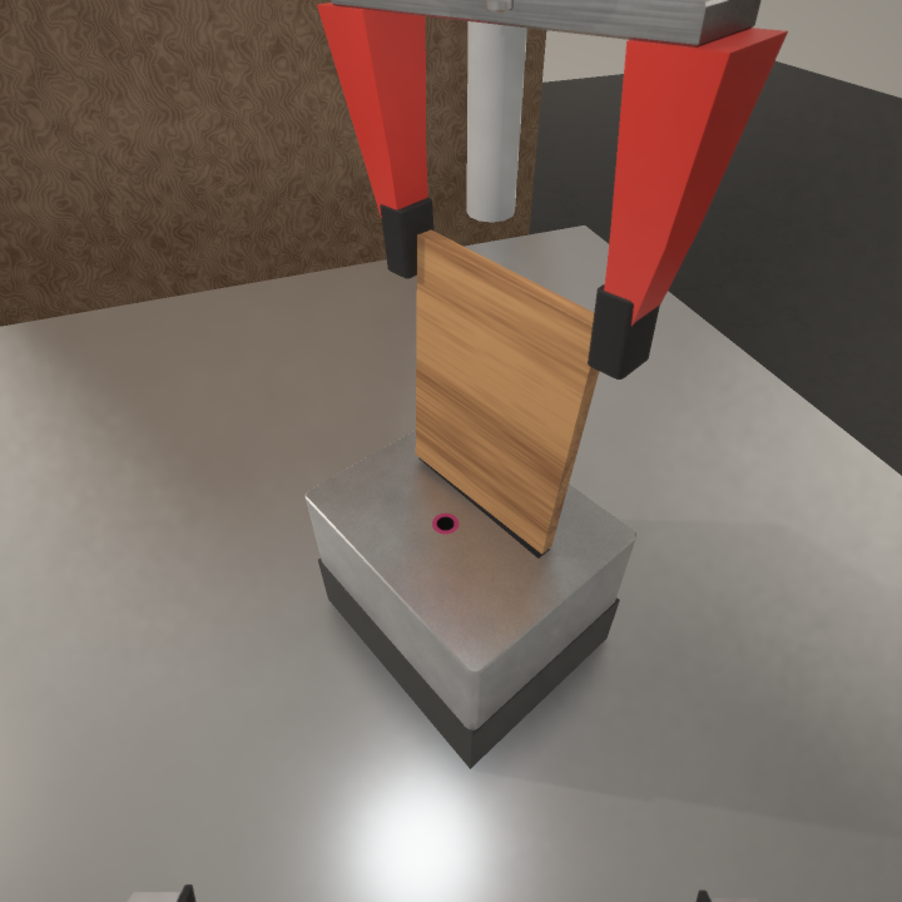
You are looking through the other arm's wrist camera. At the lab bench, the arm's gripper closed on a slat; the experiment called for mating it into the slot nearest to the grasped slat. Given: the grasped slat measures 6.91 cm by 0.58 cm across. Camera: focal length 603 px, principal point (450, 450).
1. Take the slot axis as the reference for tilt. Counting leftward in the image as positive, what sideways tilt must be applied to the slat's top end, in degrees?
3°
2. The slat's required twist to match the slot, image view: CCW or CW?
CW
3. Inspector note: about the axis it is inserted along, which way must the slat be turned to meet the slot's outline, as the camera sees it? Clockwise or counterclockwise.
clockwise
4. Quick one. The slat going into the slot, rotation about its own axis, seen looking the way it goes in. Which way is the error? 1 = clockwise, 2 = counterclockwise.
2
